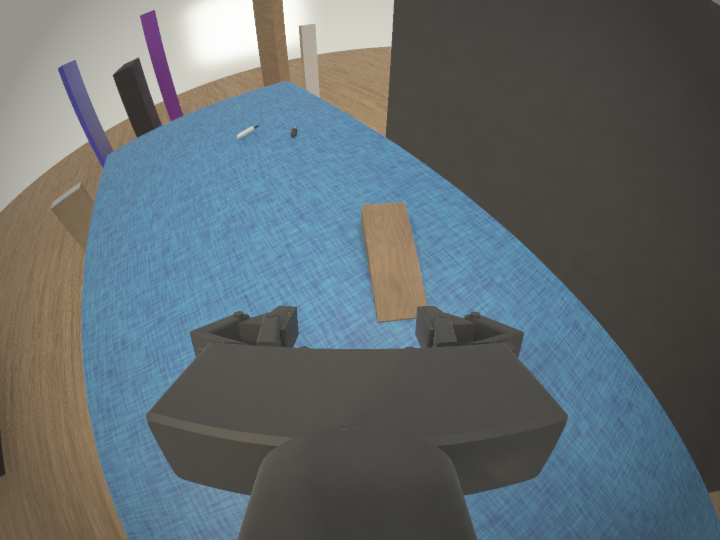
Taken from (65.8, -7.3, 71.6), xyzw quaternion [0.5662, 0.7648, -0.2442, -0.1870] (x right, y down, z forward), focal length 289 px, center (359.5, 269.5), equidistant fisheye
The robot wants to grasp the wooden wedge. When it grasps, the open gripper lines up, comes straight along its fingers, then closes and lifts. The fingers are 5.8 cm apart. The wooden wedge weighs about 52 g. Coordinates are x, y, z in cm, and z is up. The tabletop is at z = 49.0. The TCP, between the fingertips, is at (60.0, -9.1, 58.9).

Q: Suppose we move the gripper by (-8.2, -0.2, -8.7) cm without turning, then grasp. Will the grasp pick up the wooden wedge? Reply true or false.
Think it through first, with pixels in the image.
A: Open fingertips: (349, 283) and (414, 283)
Their height above the table: 1.1 cm
Way in: a finger hits the wooden wedge at (418, 292).
Answer: false

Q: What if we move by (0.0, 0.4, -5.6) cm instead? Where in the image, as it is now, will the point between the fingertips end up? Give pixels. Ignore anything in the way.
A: (363, 359)

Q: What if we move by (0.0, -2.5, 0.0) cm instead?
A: (309, 307)

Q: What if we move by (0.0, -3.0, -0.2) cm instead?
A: (300, 307)

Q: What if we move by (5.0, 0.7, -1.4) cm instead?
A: (340, 427)
